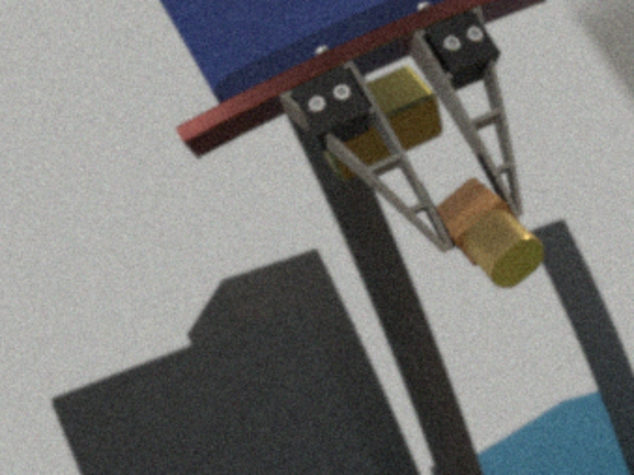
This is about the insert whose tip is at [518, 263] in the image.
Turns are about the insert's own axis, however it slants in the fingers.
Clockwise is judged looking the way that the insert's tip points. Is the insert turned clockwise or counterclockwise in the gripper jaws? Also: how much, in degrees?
clockwise, 18°
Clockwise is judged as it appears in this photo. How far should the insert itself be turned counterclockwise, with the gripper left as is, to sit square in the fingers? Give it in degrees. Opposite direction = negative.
-18
